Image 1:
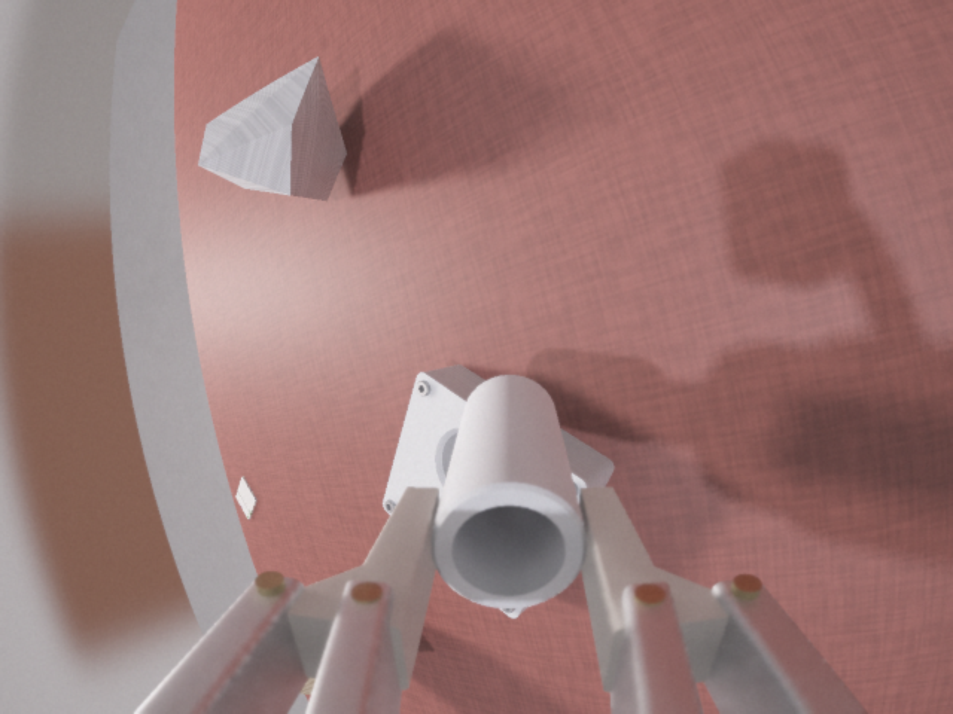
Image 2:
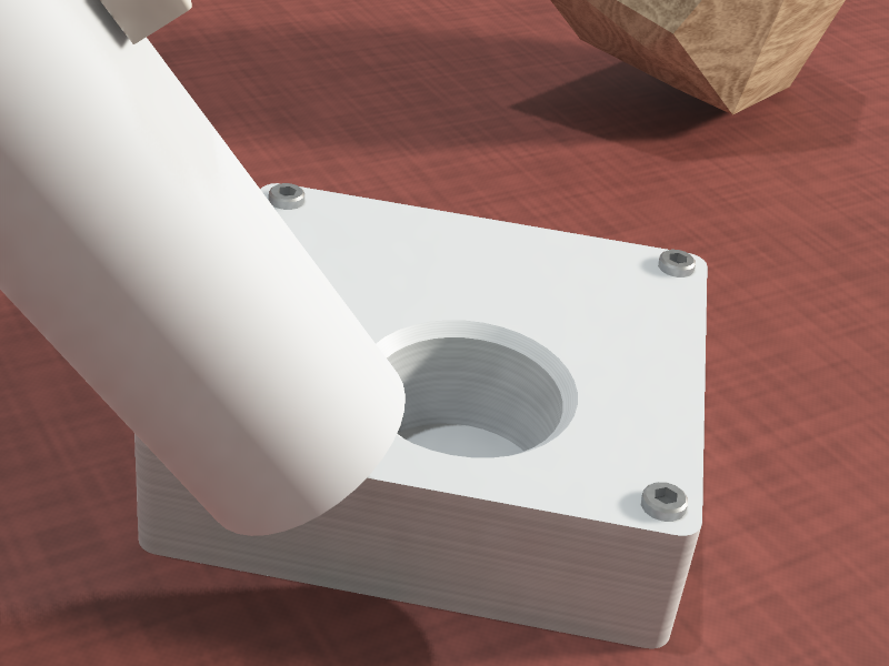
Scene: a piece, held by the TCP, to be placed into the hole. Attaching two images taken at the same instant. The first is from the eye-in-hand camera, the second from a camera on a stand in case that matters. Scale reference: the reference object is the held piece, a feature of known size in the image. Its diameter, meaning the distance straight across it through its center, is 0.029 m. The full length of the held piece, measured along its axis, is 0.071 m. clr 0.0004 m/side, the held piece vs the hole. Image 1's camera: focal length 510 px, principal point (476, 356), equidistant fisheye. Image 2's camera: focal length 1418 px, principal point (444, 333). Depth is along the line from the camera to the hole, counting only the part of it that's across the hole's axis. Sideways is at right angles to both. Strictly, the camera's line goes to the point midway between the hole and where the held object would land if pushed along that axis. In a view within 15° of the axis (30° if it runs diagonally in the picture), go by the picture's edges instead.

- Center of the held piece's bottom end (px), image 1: (509, 419)
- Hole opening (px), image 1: (467, 469)
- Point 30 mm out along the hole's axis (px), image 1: (412, 494)
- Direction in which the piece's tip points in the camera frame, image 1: [0.06, -0.23, 0.97]
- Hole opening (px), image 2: (468, 384)
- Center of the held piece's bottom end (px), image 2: (304, 442)
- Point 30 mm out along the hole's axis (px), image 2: (491, 217)
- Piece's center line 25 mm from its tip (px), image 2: (189, 304)
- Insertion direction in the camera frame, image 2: [-0.10, 0.80, 0.59]
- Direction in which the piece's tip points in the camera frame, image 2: [0.48, 0.68, 0.56]
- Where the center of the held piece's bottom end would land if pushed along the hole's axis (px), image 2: (299, 533)
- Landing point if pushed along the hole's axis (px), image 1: (536, 409)
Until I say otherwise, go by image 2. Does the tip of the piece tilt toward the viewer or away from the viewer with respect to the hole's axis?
Away
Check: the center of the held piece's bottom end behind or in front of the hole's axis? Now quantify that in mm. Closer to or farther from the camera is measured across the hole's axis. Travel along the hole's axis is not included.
35.5 mm in front
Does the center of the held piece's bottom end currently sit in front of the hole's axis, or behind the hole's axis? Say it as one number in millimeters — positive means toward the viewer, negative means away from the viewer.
35.5
